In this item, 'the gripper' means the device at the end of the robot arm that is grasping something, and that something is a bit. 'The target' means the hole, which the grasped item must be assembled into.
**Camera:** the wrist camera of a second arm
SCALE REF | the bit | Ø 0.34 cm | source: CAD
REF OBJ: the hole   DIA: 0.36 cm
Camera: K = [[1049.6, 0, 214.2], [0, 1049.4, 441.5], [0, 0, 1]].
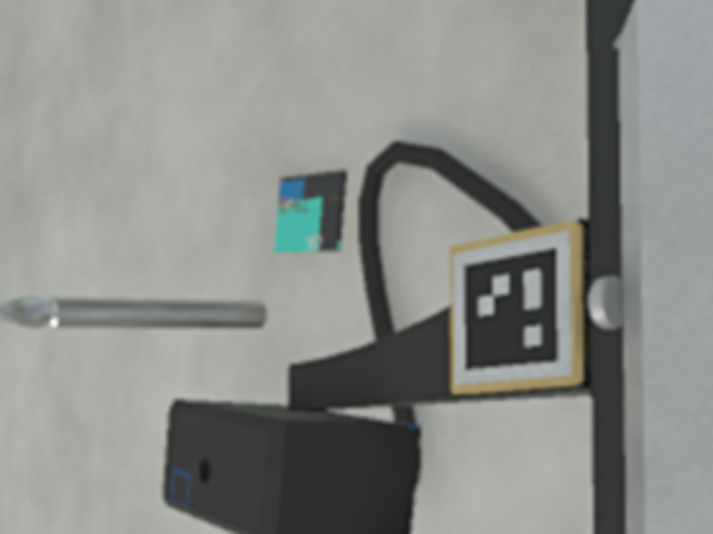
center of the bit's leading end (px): (261, 314)
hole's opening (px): (204, 470)
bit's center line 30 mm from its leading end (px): (27, 312)
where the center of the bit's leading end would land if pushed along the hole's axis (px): (275, 316)
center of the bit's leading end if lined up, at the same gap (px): (191, 470)

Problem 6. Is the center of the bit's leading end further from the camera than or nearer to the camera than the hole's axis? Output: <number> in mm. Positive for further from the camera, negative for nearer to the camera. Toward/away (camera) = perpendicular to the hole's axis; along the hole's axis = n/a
-16.9

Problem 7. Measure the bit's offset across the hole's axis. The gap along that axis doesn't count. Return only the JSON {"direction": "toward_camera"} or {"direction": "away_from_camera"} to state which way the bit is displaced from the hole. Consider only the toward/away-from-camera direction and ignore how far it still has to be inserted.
{"direction": "toward_camera"}

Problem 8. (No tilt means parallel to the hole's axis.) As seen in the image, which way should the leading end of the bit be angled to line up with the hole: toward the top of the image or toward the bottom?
bottom

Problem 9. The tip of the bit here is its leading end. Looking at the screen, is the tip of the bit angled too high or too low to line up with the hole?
Too high

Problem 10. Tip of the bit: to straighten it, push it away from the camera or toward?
Toward

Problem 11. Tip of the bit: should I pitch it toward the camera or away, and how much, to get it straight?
Toward, 6°
